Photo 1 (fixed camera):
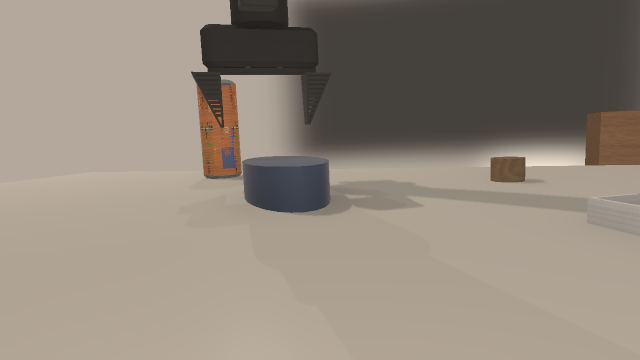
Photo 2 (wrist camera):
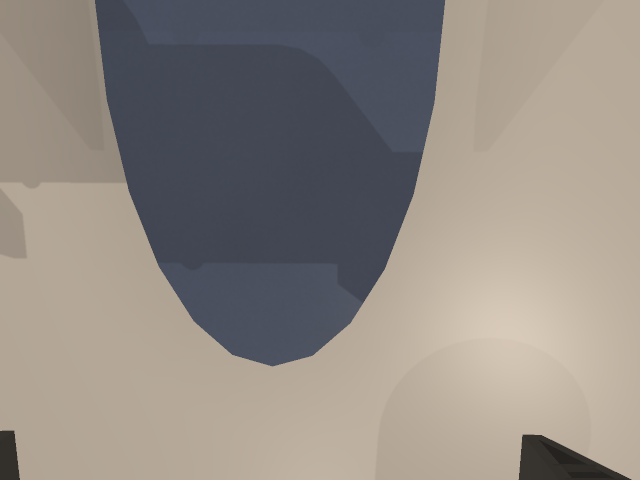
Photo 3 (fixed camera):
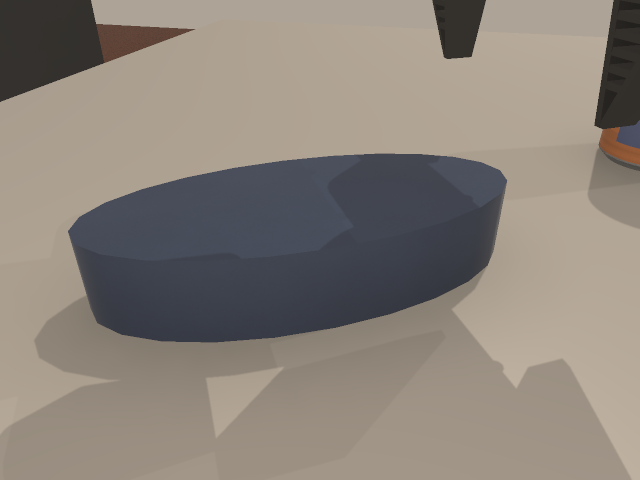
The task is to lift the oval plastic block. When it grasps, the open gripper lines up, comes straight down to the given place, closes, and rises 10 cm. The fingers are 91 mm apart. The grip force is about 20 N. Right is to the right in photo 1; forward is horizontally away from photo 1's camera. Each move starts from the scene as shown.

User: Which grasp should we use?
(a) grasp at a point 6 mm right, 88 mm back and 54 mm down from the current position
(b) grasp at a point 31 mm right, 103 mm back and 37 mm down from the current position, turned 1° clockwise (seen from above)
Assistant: (b)

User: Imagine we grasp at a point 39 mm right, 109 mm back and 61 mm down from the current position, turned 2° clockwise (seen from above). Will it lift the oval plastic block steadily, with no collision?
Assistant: Yes.

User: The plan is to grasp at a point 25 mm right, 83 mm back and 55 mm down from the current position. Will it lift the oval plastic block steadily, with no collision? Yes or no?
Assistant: Yes

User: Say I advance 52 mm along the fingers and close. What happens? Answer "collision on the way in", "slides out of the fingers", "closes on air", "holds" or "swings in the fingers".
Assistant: slides out of the fingers

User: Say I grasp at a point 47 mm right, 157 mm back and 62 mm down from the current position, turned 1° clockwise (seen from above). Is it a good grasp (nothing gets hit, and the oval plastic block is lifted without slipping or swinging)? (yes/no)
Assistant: no

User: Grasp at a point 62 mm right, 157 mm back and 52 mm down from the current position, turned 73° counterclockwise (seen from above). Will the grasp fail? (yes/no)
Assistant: yes

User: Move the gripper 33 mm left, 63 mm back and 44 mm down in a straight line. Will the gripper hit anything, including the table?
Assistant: Yes

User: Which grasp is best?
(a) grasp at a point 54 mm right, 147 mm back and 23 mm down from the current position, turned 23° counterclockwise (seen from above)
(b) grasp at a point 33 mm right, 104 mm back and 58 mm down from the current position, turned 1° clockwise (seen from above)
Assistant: (b)

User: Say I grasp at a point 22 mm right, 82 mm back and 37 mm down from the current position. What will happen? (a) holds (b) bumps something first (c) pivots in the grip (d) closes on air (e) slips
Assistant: a
